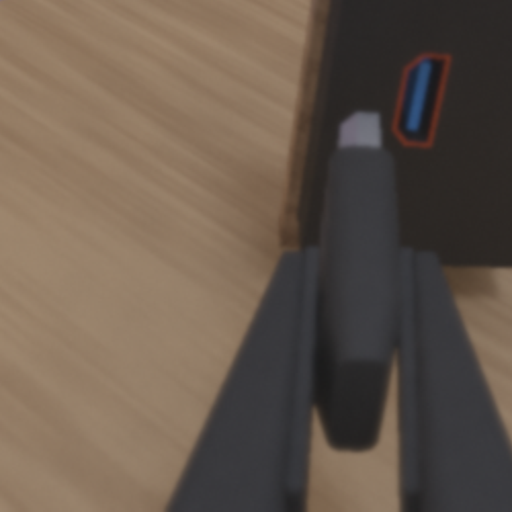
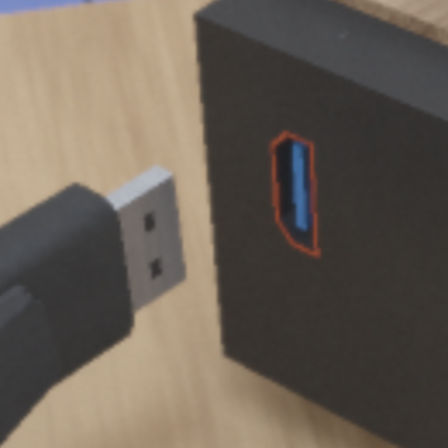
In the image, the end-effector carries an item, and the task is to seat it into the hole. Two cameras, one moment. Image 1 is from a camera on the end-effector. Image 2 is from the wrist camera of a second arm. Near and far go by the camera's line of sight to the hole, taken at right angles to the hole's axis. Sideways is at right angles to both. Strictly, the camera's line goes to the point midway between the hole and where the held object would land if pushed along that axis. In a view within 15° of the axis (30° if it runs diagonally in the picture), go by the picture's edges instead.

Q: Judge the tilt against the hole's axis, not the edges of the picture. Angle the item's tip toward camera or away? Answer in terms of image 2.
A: away
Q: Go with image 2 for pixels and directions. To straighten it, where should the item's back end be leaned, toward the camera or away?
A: It should be leaned toward the camera.
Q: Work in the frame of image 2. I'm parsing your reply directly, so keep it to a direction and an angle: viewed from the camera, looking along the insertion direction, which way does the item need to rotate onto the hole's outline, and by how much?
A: clockwise 2°
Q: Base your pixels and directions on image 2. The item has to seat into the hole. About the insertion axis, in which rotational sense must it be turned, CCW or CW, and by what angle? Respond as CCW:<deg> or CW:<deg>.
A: CW:2
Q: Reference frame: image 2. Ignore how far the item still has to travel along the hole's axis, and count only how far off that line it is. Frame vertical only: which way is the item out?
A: Toward the top
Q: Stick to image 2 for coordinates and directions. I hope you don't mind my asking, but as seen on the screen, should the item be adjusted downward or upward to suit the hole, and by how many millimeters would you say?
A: Downward, 5.8 mm
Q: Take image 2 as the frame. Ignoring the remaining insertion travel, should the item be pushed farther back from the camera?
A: No.
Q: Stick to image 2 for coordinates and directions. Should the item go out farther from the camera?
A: No
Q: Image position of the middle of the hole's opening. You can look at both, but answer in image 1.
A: [419, 100]
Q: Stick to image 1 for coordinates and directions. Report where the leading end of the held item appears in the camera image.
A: [354, 155]
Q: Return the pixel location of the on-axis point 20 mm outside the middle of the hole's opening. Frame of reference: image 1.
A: [442, 202]
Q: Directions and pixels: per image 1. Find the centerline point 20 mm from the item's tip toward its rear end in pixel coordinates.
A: [356, 274]
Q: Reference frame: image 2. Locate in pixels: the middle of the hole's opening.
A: [294, 191]
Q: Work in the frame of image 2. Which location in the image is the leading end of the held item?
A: [167, 218]
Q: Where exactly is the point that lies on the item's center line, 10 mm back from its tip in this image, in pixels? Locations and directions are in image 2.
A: [97, 263]
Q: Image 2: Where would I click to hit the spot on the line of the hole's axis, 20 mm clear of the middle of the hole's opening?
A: [169, 286]
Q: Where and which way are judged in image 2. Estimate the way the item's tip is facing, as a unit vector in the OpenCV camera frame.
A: [0.64, -0.44, 0.63]
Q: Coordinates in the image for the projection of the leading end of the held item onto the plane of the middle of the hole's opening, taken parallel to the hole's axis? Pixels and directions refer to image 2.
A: [228, 174]
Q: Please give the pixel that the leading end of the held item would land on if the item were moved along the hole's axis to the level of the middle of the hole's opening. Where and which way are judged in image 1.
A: [348, 108]
